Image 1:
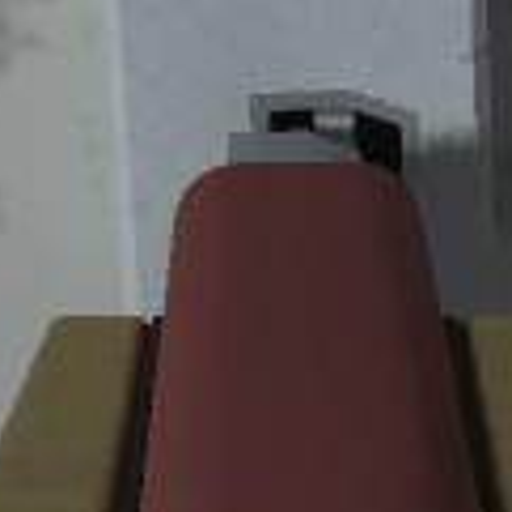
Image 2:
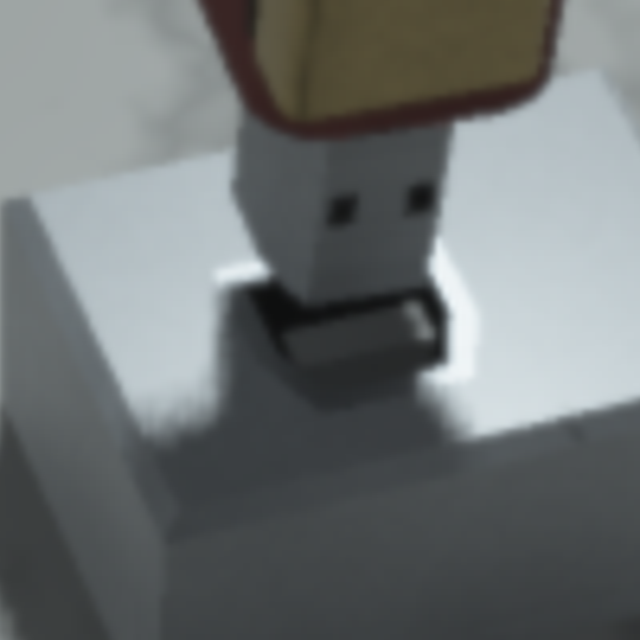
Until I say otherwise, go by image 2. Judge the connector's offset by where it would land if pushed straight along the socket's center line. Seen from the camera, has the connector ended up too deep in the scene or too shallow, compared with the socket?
Too deep
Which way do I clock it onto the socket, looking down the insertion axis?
Counterclockwise
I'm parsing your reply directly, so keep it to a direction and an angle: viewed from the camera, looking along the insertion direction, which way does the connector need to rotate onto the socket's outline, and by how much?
counterclockwise 3°
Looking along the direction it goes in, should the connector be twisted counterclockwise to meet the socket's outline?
Yes.
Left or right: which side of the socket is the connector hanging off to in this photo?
left
